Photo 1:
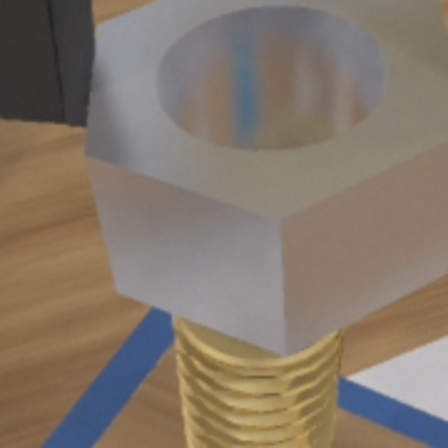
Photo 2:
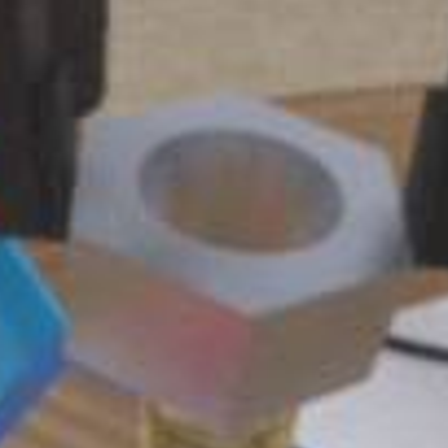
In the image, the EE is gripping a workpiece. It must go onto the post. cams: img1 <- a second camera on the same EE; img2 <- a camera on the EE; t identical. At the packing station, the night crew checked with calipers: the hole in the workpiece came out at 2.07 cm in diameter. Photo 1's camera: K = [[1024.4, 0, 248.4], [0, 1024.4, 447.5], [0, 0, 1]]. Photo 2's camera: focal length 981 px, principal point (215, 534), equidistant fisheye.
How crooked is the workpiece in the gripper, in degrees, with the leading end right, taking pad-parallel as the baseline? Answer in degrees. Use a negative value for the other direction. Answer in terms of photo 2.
-6
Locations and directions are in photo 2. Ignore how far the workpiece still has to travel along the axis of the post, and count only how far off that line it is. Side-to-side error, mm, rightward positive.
-2 mm
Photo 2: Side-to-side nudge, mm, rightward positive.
2 mm
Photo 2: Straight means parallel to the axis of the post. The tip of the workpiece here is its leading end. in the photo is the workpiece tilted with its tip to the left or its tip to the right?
left
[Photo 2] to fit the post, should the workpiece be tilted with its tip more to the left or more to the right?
right
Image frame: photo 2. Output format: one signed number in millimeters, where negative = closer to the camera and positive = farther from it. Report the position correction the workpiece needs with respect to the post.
1
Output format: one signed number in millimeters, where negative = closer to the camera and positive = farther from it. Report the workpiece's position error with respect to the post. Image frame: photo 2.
-1
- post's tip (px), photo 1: (259, 296)
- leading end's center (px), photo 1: (278, 218)
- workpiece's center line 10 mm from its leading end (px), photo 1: (274, 138)
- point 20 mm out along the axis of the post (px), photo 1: (261, 151)
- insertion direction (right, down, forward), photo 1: [0.00, 0.56, 0.83]
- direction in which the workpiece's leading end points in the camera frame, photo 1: [0.06, 0.56, 0.82]
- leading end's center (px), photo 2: (217, 307)
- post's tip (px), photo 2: (224, 369)
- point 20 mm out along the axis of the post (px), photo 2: (242, 240)
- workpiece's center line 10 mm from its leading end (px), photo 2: (231, 239)
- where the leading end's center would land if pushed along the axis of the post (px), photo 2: (209, 373)
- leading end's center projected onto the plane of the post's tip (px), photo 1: (276, 291)
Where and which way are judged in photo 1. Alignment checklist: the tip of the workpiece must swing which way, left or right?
left
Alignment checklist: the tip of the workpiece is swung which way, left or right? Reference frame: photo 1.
right
